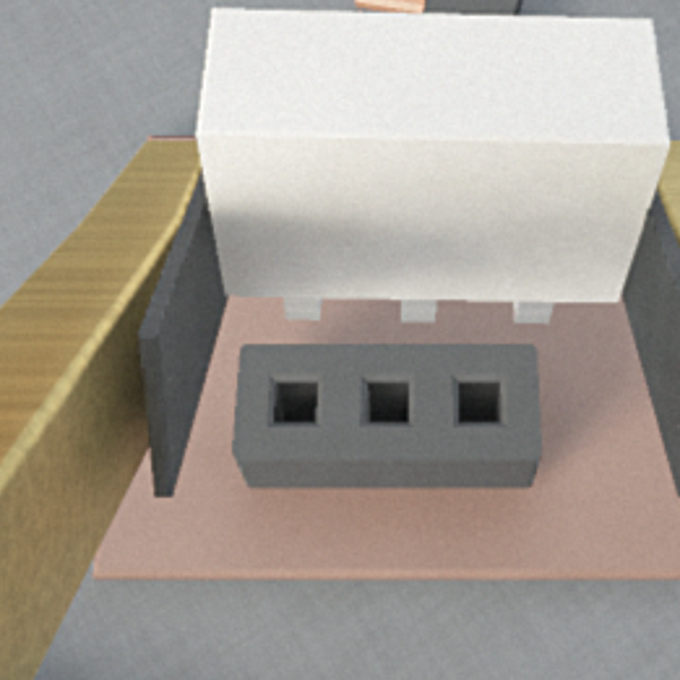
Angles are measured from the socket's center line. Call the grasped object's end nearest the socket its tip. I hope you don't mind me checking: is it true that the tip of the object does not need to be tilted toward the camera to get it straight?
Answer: Yes

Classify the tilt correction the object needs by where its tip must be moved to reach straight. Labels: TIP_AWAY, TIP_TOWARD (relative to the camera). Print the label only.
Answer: TIP_AWAY

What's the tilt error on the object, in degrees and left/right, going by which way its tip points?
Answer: 2.6° left

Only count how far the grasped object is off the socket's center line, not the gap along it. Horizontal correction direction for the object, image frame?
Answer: left

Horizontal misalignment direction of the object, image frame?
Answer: right

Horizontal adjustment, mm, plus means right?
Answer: -4 mm

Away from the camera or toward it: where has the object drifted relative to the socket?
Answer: Toward it

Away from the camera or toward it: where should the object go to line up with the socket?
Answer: Away from it

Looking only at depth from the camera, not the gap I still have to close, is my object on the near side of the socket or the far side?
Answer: It's on the near side.
